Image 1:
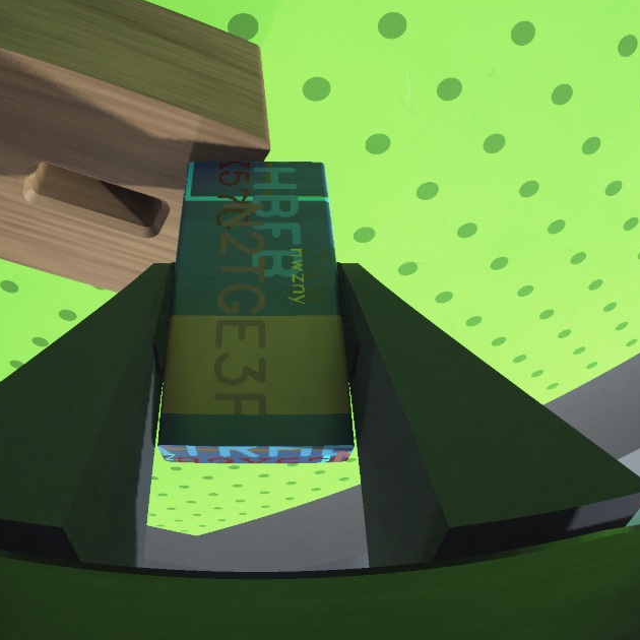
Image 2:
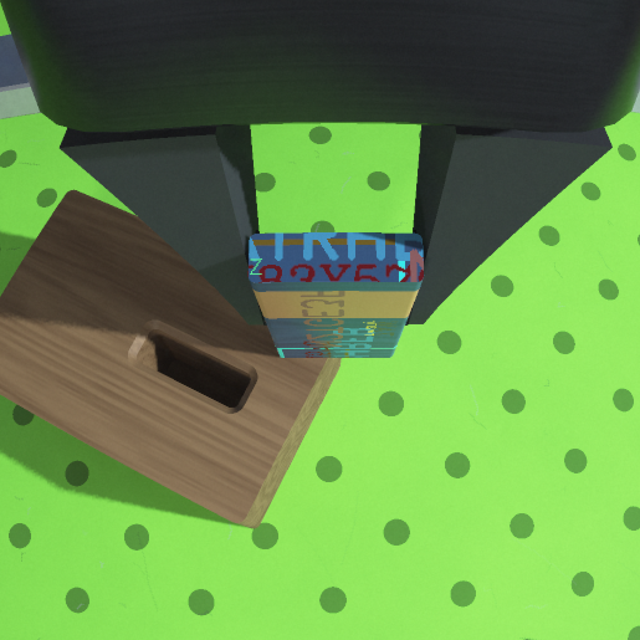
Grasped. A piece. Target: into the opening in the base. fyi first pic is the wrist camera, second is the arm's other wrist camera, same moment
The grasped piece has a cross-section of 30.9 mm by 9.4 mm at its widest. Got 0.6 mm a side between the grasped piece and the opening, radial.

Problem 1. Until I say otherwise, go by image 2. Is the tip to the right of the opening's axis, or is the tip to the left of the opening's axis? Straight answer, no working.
right

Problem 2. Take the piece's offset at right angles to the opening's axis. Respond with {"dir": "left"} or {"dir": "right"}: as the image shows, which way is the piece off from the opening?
{"dir": "right"}

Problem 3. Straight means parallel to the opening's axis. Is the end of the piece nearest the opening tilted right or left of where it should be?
right

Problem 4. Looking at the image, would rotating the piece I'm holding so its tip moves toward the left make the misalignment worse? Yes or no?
No

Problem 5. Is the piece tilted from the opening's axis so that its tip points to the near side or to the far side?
far side

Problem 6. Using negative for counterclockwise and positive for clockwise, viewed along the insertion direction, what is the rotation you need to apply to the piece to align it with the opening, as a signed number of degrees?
+26°

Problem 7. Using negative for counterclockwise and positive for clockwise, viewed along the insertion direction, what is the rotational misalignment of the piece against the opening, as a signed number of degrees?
-26°

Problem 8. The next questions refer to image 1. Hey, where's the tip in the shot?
[256, 176]

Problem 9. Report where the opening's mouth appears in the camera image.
[95, 201]

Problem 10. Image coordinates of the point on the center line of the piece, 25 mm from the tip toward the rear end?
[256, 263]

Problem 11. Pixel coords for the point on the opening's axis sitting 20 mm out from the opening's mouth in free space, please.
[80, 262]

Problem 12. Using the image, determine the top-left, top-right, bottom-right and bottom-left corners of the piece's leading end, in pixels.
[186, 161], [325, 161], [321, 191], [190, 191]

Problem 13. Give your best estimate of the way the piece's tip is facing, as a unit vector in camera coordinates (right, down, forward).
[0.00, -0.78, 0.63]

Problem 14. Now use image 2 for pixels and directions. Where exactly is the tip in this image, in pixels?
[336, 340]

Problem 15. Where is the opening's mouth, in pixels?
[191, 365]

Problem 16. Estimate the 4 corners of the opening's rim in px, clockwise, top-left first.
[151, 324], [252, 373], [234, 408], [132, 357]

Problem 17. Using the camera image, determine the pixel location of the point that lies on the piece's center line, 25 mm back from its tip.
[336, 315]

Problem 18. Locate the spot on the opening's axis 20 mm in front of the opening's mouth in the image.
[177, 343]

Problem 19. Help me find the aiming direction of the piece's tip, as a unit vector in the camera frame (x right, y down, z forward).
[-0.01, 0.11, 0.99]

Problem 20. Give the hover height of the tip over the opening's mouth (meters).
0.0010

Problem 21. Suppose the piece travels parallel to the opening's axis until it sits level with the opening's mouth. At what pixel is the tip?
[335, 342]

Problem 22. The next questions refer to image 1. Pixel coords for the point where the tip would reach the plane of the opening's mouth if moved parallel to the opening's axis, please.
[255, 173]
